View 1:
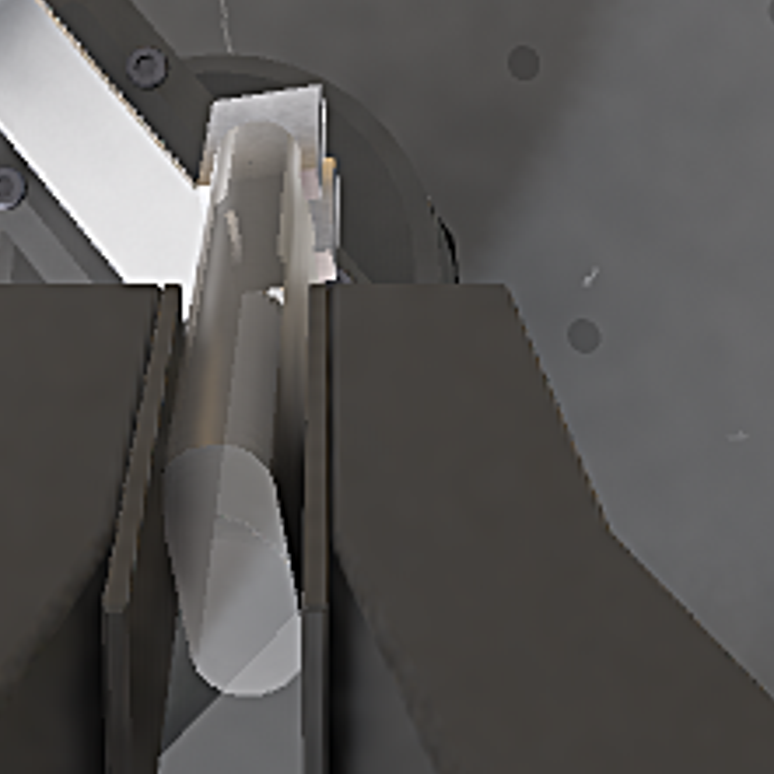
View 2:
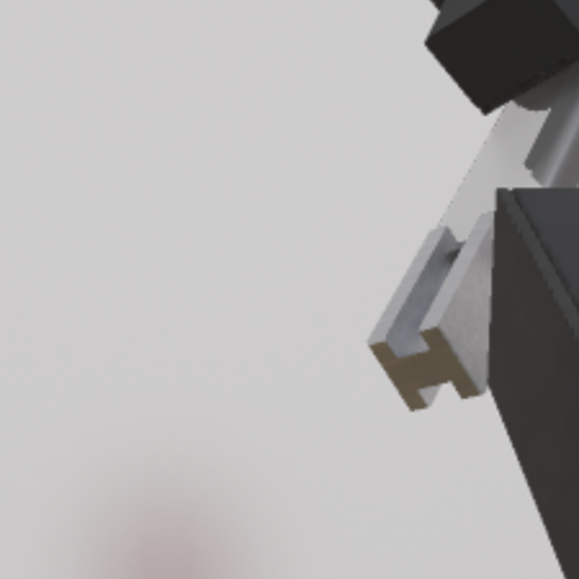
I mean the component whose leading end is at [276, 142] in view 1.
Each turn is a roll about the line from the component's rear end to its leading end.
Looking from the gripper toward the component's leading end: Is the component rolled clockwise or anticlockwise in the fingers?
Anticlockwise
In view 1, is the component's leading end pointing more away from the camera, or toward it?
Away
